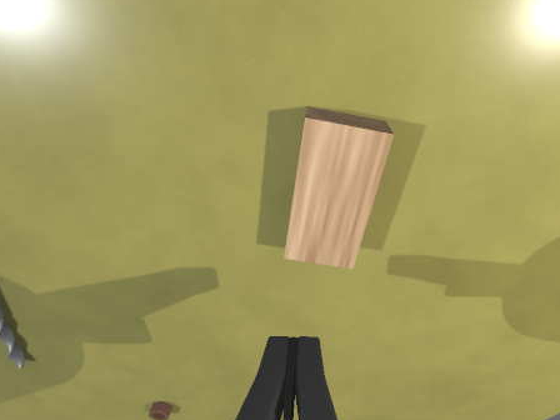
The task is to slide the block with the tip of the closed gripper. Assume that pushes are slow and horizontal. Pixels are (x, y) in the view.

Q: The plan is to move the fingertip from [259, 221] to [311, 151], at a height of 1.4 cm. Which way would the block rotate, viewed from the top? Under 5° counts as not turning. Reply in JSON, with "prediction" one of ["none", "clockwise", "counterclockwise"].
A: {"prediction": "clockwise"}
